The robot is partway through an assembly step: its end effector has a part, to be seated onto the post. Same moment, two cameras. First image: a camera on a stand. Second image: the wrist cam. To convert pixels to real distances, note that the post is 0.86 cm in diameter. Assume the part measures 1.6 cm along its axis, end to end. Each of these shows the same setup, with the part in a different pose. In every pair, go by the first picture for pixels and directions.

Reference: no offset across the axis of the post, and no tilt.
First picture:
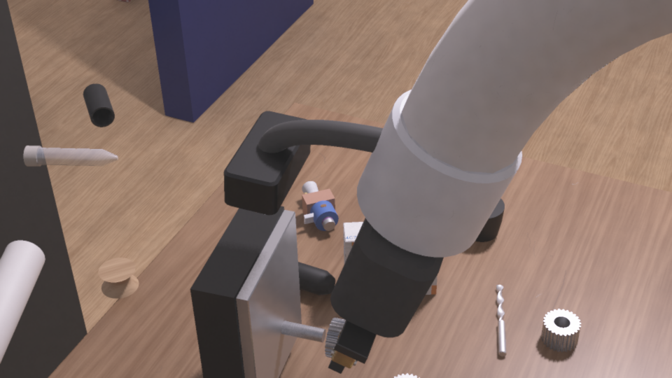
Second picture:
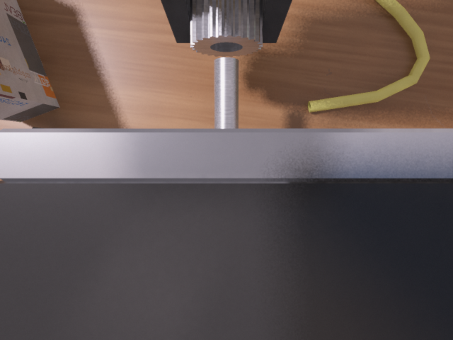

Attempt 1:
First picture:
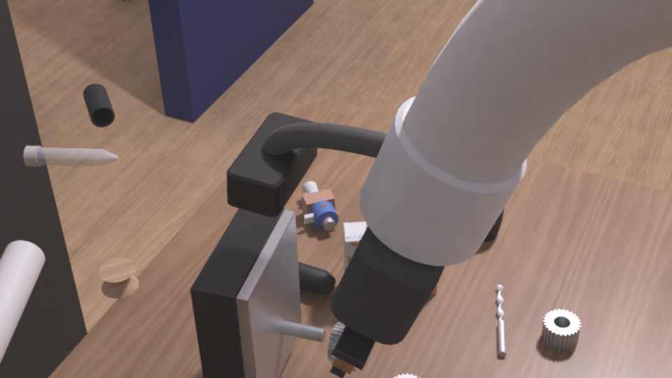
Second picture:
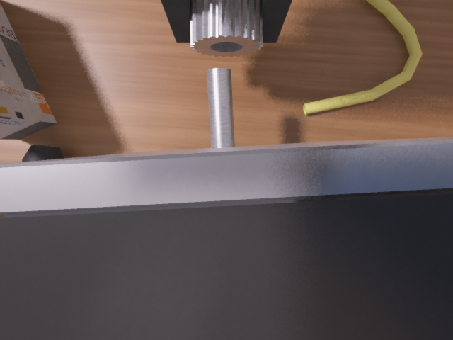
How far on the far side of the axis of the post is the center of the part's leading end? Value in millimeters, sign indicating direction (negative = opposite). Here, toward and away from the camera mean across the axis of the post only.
-2
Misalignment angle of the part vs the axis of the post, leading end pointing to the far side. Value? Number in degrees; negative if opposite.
2
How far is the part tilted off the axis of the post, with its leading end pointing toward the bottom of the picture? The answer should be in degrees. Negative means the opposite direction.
-2
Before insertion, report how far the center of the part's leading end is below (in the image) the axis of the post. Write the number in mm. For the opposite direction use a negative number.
2
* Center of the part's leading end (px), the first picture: [334, 341]

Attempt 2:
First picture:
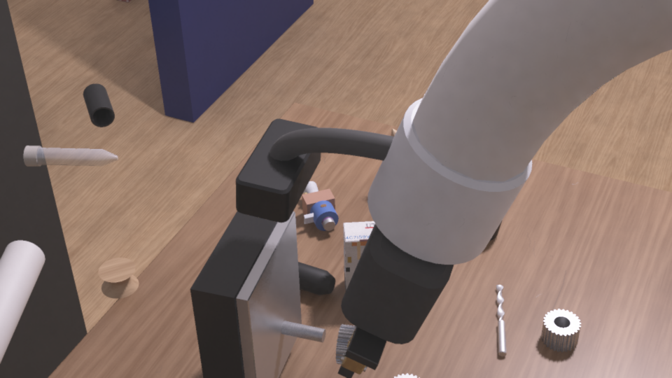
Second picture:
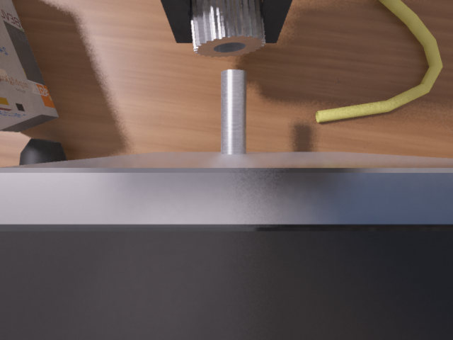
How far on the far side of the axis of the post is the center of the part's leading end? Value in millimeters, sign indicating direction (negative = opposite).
5
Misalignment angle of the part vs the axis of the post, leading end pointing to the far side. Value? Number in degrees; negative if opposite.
-3
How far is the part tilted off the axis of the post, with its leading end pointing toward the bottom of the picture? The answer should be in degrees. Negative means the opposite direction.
5
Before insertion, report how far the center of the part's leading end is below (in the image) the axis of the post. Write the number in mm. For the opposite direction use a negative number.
3
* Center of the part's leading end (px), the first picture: [339, 344]

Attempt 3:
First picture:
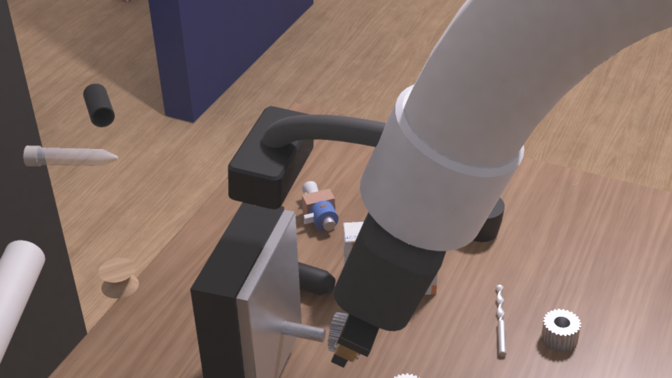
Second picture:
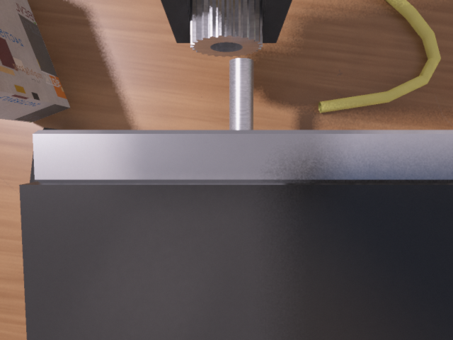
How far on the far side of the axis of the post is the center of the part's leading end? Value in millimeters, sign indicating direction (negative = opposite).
4
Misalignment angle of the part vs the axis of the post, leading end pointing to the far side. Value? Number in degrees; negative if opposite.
0
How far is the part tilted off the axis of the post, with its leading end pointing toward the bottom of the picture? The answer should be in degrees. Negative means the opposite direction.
0
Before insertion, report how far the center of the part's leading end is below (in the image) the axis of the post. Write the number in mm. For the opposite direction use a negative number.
-4
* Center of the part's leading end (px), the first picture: [333, 331]

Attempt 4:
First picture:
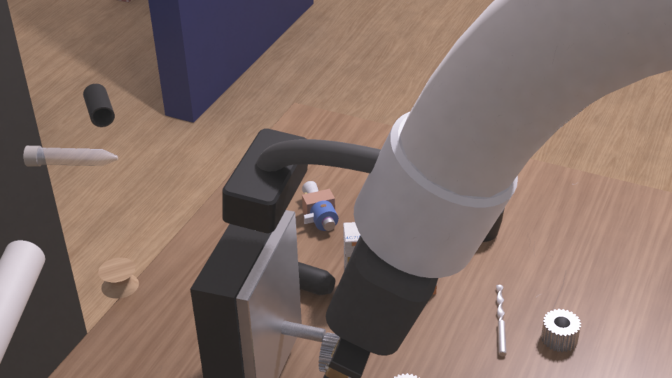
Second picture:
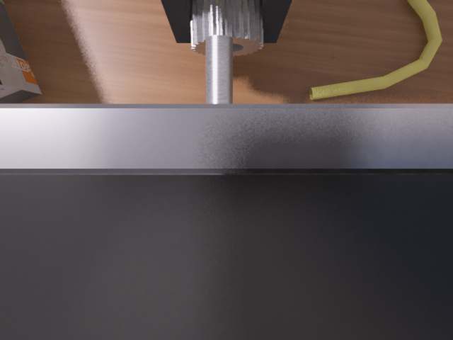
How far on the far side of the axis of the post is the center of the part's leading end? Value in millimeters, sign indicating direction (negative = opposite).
7
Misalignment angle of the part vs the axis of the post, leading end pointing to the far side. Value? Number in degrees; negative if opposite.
-1
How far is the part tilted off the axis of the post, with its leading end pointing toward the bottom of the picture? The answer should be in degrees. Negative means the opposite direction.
1
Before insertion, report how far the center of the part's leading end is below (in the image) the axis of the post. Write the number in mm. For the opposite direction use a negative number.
10
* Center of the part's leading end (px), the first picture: [323, 351]

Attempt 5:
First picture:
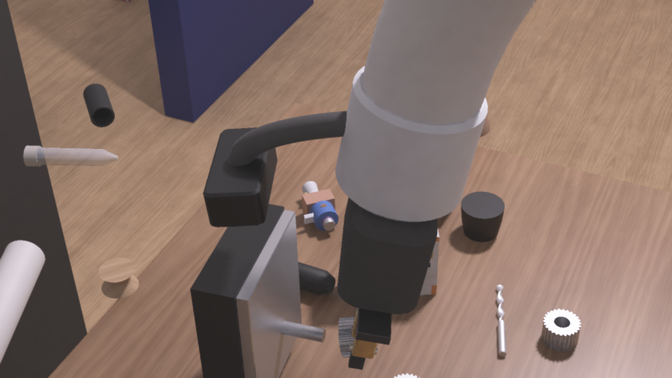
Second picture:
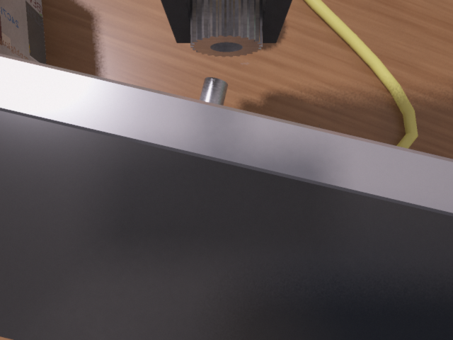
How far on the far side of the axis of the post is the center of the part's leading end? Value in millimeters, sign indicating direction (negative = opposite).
-2
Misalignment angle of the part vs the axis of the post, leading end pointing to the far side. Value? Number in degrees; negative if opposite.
-2
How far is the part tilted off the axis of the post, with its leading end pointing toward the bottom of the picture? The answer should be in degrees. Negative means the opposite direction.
16
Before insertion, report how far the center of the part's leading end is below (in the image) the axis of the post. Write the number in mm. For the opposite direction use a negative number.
-1
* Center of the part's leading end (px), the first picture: [341, 337]
